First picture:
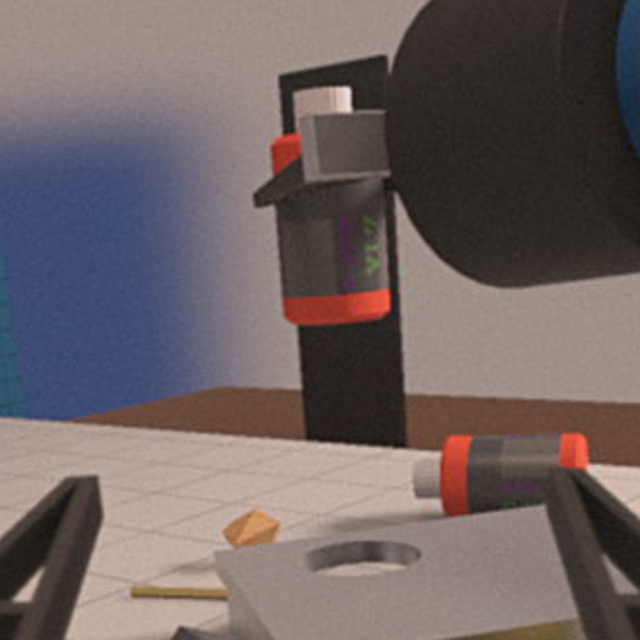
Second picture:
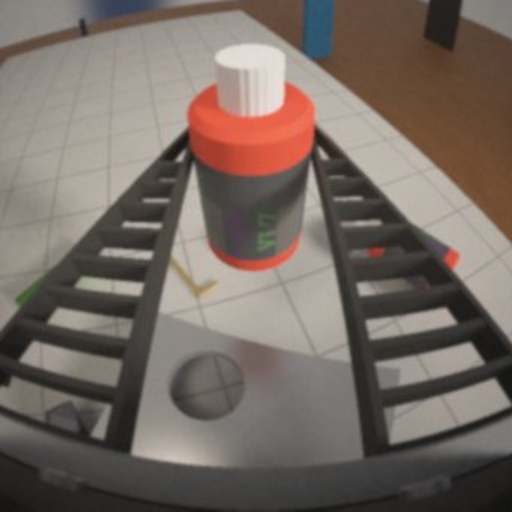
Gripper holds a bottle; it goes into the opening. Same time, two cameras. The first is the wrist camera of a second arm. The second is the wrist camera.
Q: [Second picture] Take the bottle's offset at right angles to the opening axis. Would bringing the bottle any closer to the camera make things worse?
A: No
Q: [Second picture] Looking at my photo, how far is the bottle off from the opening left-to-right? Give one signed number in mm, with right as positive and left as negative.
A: +29.5 mm
